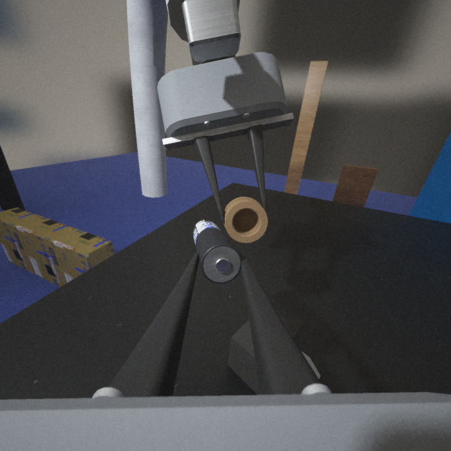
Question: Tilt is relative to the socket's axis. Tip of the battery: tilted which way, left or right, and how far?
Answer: 11° to the left

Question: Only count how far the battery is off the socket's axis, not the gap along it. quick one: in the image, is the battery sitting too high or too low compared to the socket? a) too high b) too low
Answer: b

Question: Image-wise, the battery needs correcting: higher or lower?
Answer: Higher

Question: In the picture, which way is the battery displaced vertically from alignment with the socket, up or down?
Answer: Down

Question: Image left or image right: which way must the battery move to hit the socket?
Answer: Image right

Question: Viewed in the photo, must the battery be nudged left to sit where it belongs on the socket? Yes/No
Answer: No
